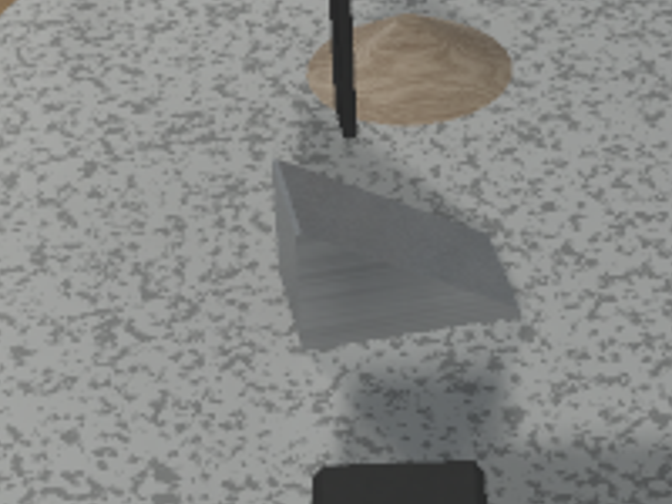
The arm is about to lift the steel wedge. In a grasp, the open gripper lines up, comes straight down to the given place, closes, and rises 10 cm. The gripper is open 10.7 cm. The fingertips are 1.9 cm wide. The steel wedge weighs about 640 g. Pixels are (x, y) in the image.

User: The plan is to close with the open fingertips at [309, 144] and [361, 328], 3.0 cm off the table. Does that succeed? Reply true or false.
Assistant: true
